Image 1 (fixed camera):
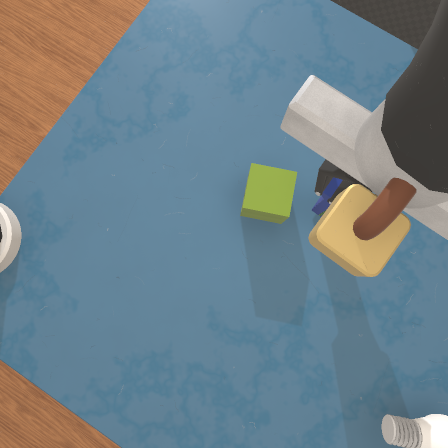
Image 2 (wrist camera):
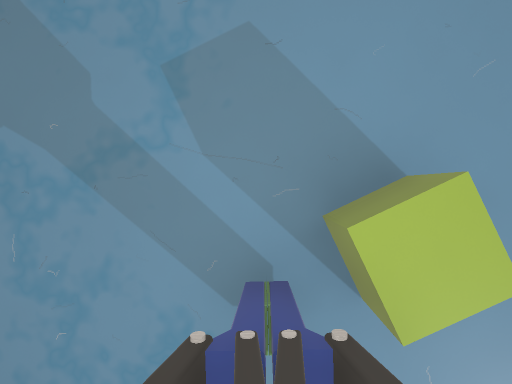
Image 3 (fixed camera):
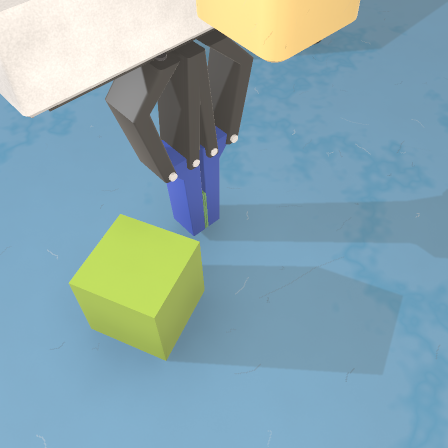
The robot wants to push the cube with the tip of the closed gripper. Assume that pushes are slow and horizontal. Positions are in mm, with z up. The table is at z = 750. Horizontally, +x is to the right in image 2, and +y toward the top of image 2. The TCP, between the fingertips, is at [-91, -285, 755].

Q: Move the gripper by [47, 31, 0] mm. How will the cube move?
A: It slides, and turns clockwise by about 25° (seen from above).
